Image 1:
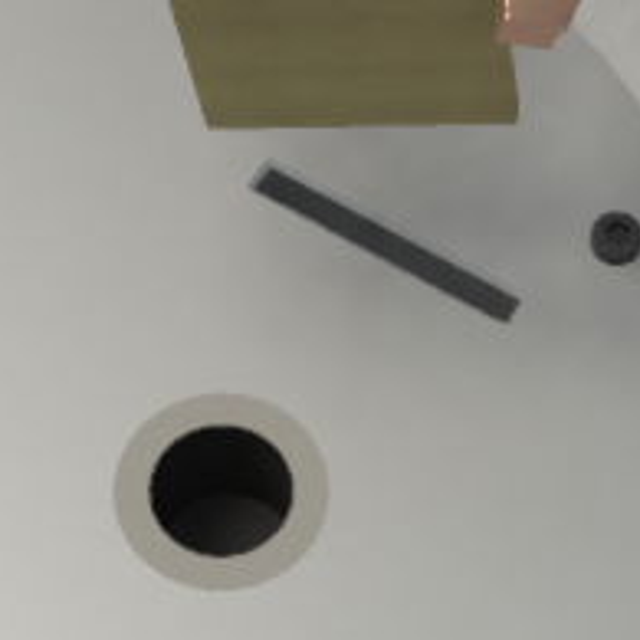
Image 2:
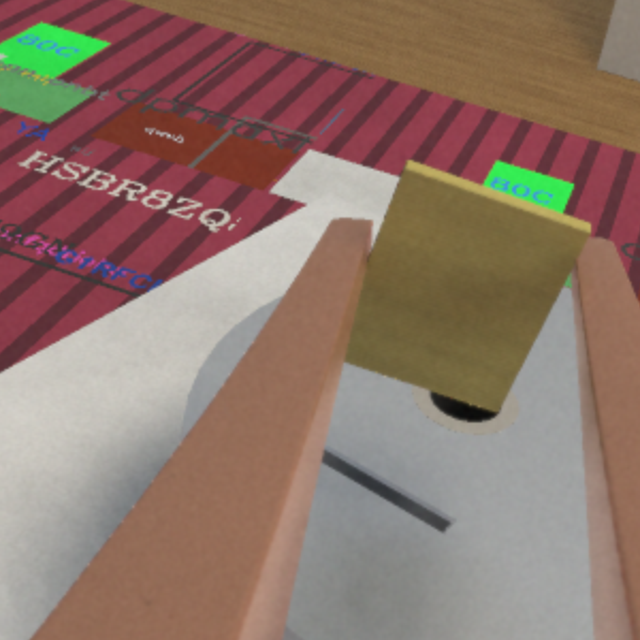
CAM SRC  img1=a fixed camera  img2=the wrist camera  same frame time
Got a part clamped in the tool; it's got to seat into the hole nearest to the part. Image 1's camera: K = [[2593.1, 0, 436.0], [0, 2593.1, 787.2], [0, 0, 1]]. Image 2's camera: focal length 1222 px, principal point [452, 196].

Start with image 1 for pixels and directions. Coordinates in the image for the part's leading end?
[362, 117]
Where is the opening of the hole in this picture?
[387, 241]
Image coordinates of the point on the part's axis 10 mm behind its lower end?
[344, 31]
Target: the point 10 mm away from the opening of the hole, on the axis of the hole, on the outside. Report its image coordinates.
[389, 178]
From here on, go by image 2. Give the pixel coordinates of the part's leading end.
[415, 381]
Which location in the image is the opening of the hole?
[374, 482]
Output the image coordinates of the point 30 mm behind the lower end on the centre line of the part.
[493, 208]
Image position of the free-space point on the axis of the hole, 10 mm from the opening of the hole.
[387, 428]
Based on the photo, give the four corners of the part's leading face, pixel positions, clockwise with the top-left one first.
[331, 348], [498, 403], [497, 413], [329, 358]
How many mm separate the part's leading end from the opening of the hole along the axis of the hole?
18.7 mm
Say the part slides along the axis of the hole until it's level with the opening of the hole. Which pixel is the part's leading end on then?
[390, 485]
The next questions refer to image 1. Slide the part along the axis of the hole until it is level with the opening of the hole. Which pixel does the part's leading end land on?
[360, 240]
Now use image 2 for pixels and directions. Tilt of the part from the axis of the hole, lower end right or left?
left
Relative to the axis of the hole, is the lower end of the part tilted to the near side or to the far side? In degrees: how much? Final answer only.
far side, 4.3°
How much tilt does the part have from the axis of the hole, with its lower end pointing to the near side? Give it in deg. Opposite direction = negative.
-4.3
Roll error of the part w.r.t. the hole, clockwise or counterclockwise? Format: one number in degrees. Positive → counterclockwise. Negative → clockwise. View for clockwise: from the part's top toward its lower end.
26.9
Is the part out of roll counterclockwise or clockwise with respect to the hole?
counterclockwise
